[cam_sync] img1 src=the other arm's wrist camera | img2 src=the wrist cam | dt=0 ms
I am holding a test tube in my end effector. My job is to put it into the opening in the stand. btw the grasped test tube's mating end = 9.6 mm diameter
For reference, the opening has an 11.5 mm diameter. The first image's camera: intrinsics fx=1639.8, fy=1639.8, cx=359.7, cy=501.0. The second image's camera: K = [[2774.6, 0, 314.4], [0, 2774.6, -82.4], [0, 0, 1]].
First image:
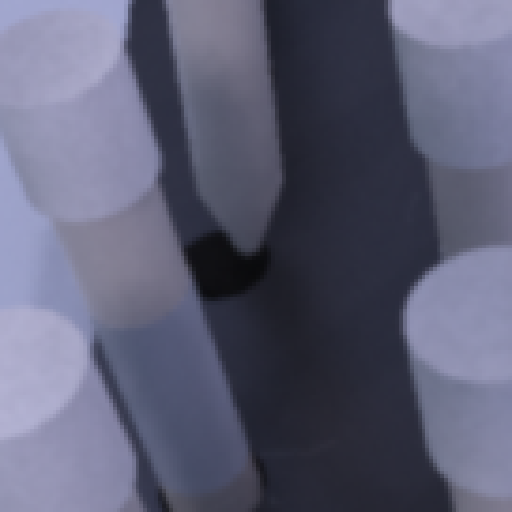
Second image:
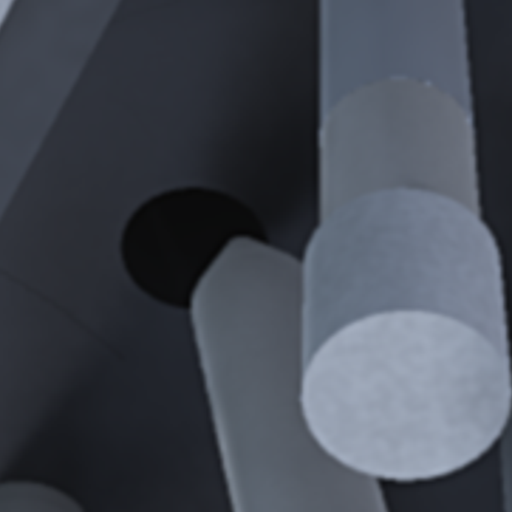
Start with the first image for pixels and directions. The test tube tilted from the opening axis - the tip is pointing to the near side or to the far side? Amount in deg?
near side, 8 degrees

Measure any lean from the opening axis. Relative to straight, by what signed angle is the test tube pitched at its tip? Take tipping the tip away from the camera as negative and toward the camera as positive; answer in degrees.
+8°

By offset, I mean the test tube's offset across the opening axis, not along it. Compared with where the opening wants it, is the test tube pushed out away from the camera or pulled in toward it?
Pushed out

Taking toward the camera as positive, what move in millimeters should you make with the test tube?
1.0 mm
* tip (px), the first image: (248, 247)
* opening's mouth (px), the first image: (222, 264)
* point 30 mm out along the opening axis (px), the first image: (155, 54)
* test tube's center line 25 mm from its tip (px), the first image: (220, 49)
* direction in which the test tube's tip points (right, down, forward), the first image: [0.07, 0.72, 0.69]
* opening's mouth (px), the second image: (194, 249)
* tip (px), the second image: (241, 250)
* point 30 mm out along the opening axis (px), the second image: (175, 503)
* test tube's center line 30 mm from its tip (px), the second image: (297, 462)
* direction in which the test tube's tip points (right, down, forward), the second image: [-0.15, -0.37, 0.92]
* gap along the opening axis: 0.0004 m
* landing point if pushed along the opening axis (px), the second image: (241, 247)
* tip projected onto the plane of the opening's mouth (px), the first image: (249, 249)
